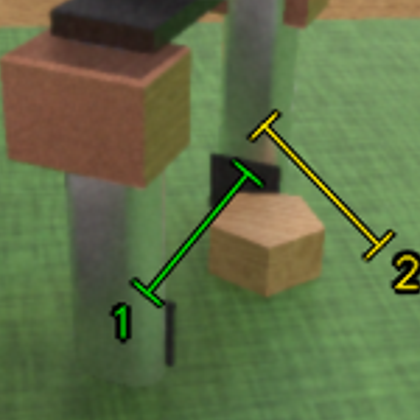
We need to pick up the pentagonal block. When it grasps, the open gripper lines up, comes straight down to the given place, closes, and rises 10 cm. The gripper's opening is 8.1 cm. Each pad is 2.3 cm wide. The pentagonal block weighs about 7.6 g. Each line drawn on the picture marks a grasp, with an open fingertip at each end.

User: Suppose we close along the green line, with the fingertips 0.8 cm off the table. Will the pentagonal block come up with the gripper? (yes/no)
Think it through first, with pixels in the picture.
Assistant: Open fingertips: [147, 293] and [247, 173]
Way in: clear.
The fingers overlap it by 0.9 cm from their tips.
Width at the pads: 2.3 cm
Once gripped, the pads press on it about 20° from head-on.
Weight: about 7.6 g
Center of mass: [265, 241], 1.3 cm horizontally from the middle of where it's gripped
The pads can hold that.
Answer: yes
